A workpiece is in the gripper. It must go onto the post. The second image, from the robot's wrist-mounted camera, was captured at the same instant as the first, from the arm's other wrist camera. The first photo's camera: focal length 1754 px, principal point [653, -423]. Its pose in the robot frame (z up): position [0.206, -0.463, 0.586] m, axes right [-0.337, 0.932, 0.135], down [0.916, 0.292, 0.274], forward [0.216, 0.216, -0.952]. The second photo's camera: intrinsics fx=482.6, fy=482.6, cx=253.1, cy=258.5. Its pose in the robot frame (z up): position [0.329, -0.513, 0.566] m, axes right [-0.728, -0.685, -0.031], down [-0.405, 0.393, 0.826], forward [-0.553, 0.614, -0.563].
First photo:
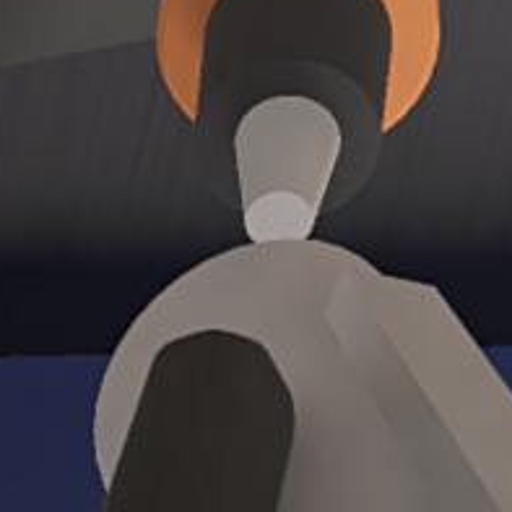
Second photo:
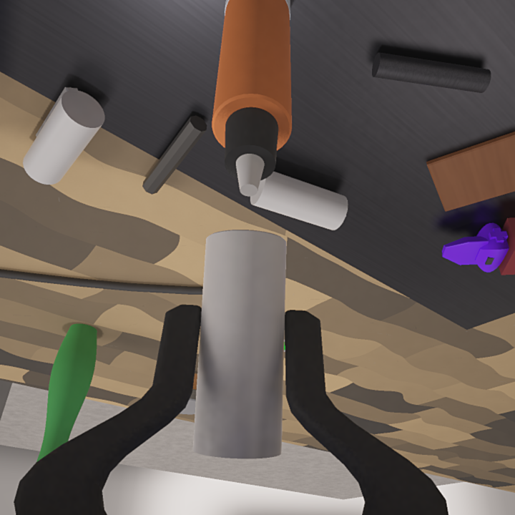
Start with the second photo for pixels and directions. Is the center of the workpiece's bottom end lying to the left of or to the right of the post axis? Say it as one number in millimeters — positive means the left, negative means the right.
0.0

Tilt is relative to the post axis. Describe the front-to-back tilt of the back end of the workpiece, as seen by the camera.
Leaning away from the camera

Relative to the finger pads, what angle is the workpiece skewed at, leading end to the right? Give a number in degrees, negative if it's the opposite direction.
0
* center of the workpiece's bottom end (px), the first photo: [257, 391]
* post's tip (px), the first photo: [279, 220]
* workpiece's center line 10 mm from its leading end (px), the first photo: [309, 497]
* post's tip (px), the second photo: [248, 190]
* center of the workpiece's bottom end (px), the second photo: [246, 240]
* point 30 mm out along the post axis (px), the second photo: [243, 303]
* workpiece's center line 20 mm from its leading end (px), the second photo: [242, 334]
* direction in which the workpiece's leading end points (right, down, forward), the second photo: [0.04, -0.97, 0.23]
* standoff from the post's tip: 14.8 mm
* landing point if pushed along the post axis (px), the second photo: [248, 189]
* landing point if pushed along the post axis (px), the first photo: [276, 221]

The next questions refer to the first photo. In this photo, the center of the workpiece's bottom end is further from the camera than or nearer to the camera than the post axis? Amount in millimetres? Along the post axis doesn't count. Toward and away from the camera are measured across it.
0.1 mm further

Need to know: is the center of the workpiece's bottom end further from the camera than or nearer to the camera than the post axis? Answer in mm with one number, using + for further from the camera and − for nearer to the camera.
0.1
